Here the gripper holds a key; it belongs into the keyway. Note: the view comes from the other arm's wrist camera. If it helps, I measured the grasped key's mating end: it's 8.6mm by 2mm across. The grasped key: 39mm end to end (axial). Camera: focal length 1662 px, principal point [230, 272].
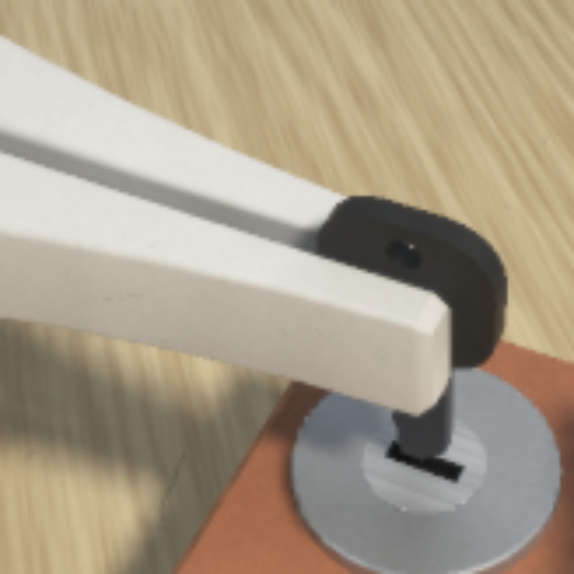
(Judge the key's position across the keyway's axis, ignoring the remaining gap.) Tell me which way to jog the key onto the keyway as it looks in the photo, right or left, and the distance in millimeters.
Right, 1.1 millimeters
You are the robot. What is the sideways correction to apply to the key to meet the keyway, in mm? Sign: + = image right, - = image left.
+1.1 mm
